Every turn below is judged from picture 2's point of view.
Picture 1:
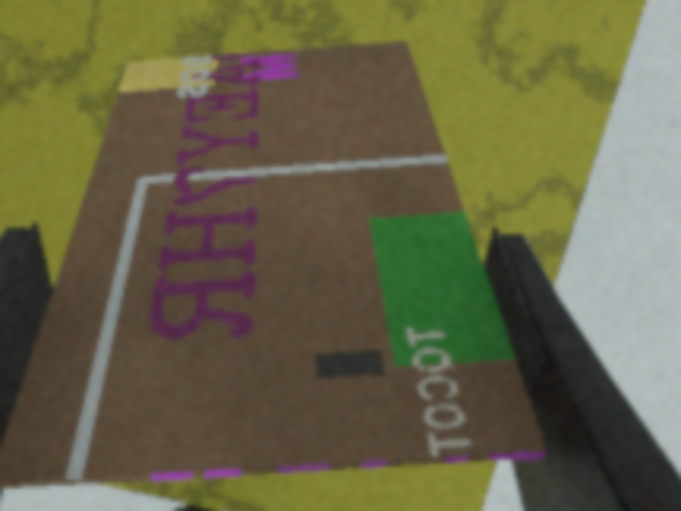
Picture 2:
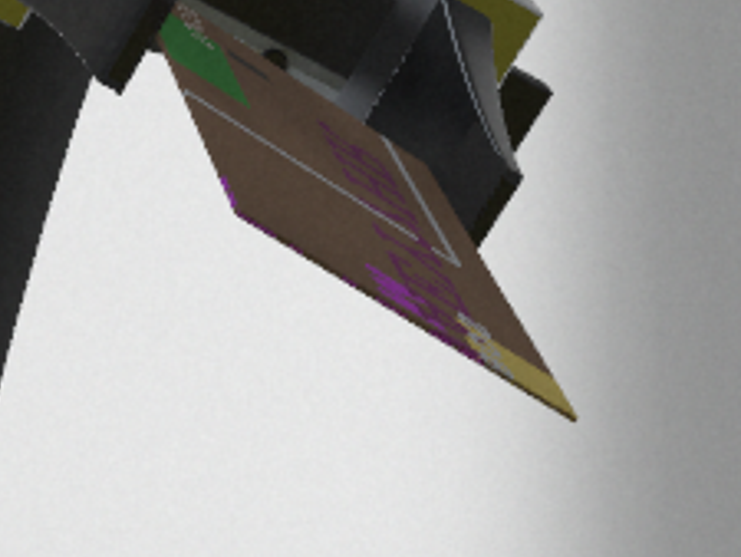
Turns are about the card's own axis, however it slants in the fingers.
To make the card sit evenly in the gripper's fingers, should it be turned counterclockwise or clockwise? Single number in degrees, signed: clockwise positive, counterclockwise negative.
-6
